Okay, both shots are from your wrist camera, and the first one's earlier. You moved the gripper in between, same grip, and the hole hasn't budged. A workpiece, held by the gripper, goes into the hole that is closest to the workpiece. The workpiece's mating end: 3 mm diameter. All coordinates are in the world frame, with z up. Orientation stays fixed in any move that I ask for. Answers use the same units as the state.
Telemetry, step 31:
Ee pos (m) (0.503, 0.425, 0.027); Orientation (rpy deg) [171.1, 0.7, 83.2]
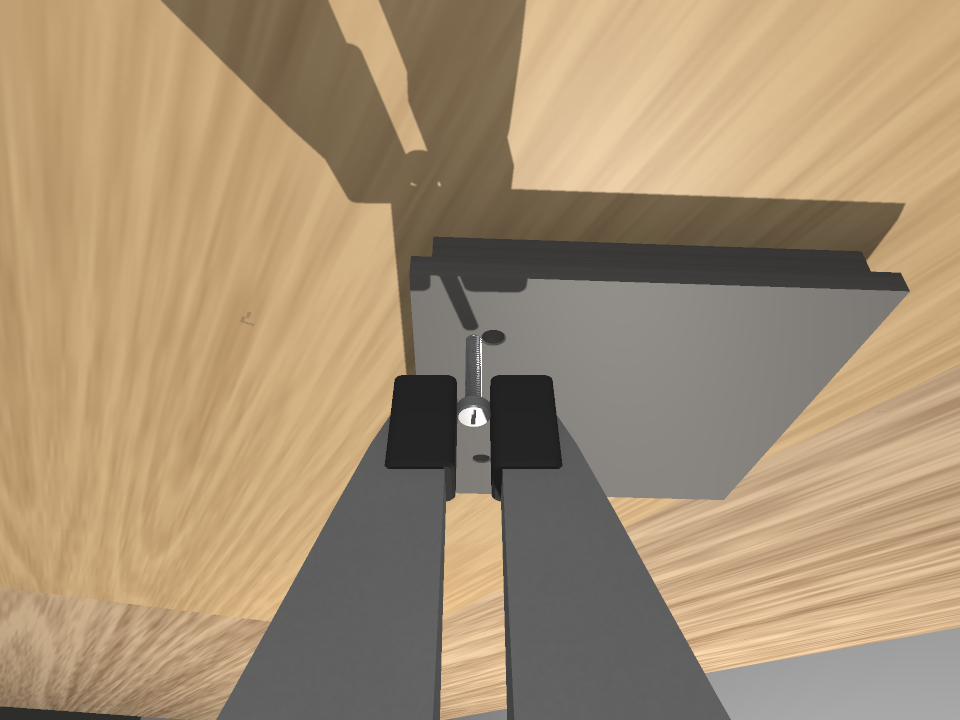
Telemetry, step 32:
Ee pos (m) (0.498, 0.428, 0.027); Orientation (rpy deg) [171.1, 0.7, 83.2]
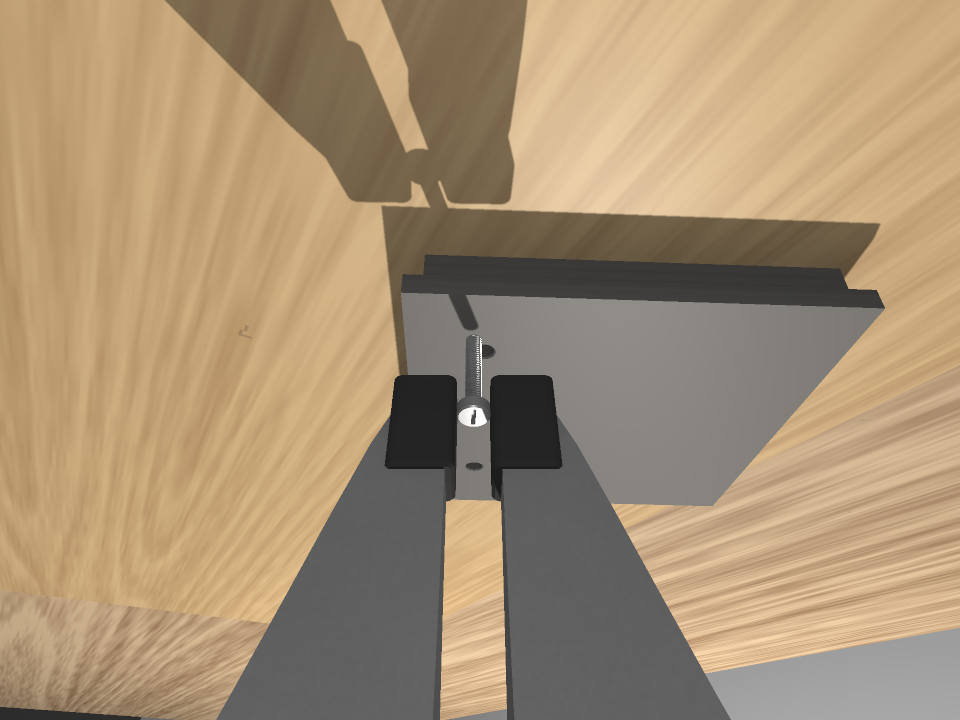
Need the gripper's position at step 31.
(0.503, 0.425, 0.027)
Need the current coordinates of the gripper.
(0.498, 0.428, 0.027)
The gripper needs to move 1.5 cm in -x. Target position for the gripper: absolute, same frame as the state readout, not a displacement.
(0.483, 0.428, 0.027)
